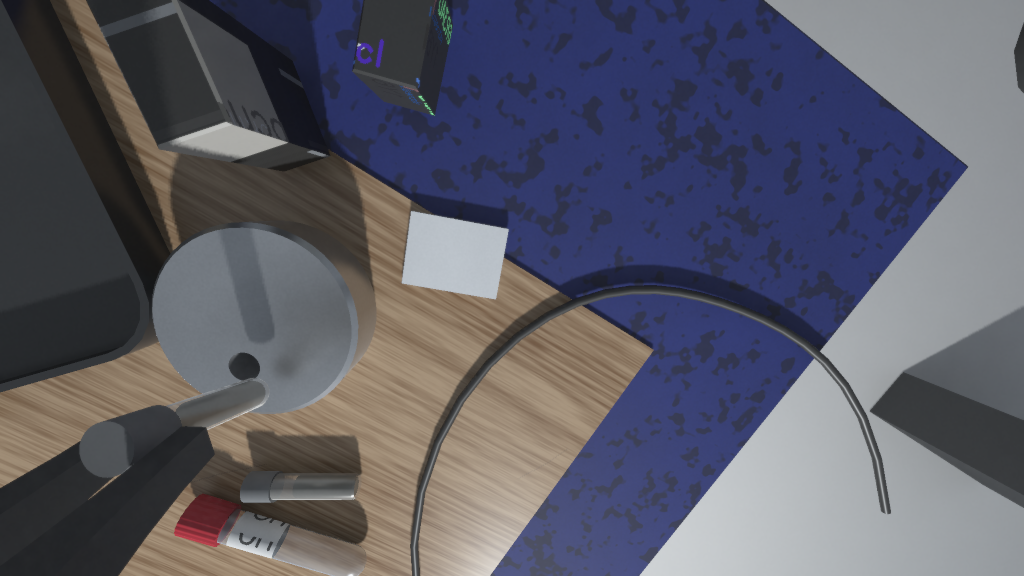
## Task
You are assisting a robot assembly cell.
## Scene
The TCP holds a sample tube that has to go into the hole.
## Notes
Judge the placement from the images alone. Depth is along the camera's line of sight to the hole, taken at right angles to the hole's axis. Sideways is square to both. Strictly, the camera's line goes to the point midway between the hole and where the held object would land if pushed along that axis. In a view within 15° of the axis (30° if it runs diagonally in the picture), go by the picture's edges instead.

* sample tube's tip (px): [256, 391]
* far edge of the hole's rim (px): [232, 375]
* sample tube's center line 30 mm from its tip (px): [152, 432]
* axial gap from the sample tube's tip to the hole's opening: 7 mm
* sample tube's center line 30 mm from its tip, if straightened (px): [163, 461]
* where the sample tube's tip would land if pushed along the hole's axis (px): [271, 380]
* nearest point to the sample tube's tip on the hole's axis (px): [226, 377]
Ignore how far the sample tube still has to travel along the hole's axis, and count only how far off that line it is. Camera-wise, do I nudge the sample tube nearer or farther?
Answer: farther
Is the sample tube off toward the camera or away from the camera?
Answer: toward the camera
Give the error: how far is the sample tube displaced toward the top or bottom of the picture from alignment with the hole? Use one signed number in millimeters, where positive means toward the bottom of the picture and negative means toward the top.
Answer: +8 mm
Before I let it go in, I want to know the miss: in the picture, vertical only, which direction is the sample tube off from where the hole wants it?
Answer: Down
